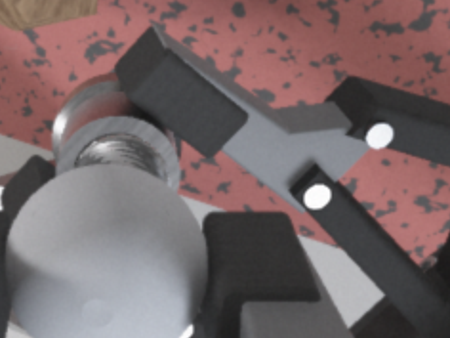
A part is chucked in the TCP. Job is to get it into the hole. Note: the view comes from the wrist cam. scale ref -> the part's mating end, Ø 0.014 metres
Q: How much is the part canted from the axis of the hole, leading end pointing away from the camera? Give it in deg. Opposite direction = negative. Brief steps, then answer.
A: Leading end at [121, 179]
30 mm back along its center line: [105, 269]
If it were straight, that would be at [124, 270]
The difference has a component of 1.2 px towards the camera
At about 7.93 px/mm, that's 1.2 / 7.93 = 0.2 mm
Its rear end leans asin(0.2 / 30) = 0° that way
So: 0

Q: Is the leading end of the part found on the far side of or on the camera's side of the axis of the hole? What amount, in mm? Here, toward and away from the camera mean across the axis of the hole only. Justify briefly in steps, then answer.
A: Leading end at [121, 179], hole at [117, 175]
Gap along the axis ≈ 23.6 mm
Pushed straight in, it lands at [120, 128]
Its miss has a component of 46.9 px towards the camera
Scale that way ≈ 5.76 px/mm
Offset = 46.9 / 5.76 = 8.1 mm
So: camera's side, 8.1 mm

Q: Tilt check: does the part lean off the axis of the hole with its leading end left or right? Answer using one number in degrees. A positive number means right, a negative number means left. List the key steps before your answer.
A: Leading end at [121, 179]
30 mm back along its center line: [105, 269]
If it were straight, that would be at [124, 270]
The difference has a component of 19.4 px left
At about 8.73 px/mm, that's 19.4 / 8.73 = 2.2 mm
Its rear end leans asin(2.2 / 30) = 4° that way, so its leading end points right
So: 4
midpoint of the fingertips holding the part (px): [106, 258]
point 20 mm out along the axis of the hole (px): [119, 222]
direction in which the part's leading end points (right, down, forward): [0.09, -0.34, 0.94]
